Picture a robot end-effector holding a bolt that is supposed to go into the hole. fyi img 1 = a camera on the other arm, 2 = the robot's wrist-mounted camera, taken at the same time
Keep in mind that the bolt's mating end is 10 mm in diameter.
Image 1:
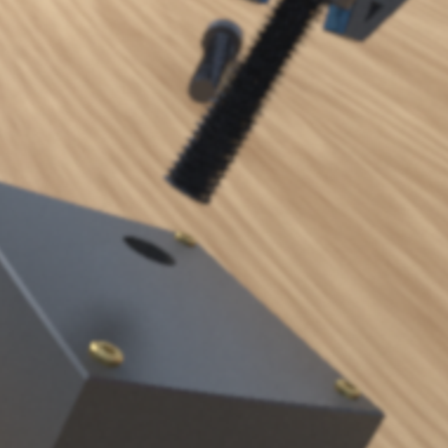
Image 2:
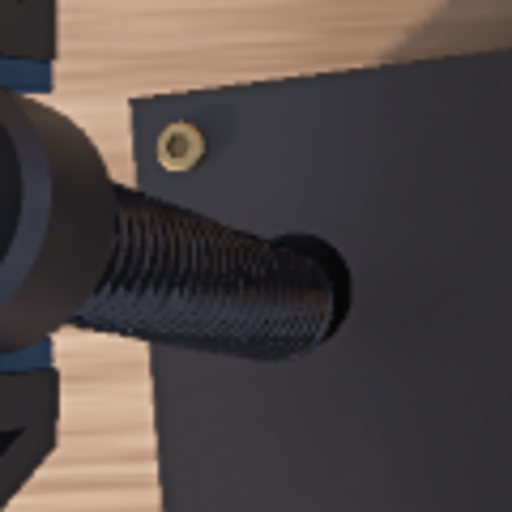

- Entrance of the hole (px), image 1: [149, 250]
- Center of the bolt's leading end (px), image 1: [185, 191]
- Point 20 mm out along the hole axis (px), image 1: [197, 155]
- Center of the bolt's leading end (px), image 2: [279, 306]
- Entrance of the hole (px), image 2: [296, 291]
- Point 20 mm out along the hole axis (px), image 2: [197, 283]
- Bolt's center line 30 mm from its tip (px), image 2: [95, 254]
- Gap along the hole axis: 14.1 mm
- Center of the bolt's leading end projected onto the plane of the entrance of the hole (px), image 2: [342, 309]
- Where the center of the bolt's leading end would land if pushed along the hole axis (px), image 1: [151, 259]

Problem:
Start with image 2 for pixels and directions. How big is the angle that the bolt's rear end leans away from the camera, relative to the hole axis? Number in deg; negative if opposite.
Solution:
0

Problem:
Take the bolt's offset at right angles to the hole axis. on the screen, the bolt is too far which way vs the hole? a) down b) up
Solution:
a

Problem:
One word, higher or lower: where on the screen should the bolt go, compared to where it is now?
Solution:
higher

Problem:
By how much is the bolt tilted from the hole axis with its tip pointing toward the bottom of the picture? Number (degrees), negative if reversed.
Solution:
5

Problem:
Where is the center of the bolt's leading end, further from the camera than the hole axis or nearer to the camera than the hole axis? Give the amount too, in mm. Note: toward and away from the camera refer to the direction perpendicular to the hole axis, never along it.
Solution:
Nearer, 4.6 mm

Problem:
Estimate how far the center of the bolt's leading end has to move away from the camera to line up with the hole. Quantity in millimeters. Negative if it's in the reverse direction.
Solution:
4.6

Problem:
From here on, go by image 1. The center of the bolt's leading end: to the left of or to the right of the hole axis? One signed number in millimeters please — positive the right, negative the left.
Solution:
1.0

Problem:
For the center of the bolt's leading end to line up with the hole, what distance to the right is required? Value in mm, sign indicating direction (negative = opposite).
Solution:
-1.0

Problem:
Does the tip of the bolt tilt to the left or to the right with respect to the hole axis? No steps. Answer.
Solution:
Left

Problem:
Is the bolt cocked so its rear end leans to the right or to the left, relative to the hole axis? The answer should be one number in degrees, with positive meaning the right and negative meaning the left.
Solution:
4
